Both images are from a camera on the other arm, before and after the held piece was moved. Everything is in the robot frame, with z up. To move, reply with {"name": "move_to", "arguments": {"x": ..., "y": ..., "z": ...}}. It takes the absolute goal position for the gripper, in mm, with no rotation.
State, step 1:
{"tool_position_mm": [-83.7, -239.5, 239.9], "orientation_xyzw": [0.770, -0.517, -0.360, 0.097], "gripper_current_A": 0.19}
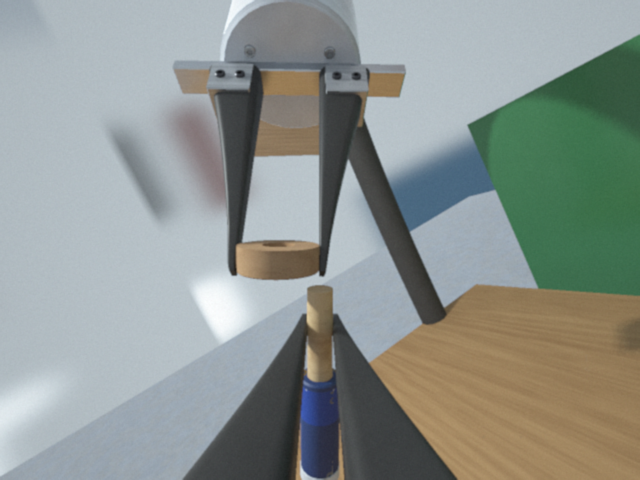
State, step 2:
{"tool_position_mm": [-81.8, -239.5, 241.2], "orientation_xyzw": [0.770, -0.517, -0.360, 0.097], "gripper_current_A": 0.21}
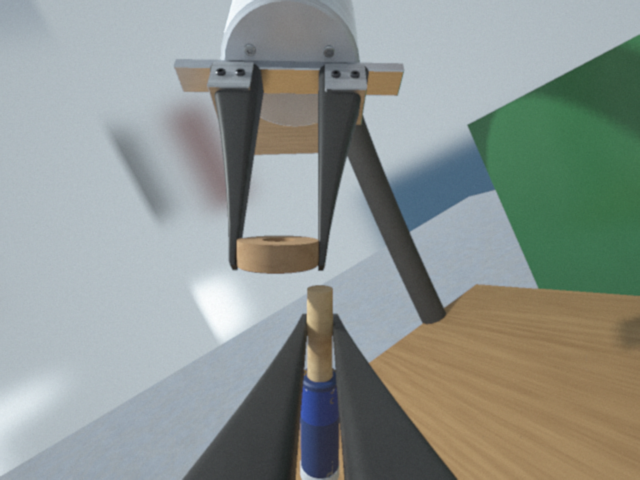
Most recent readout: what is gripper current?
0.21 A
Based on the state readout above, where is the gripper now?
[-81.8, -239.5, 241.2]
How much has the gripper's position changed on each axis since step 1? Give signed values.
[1.9, 0.0, 1.3]
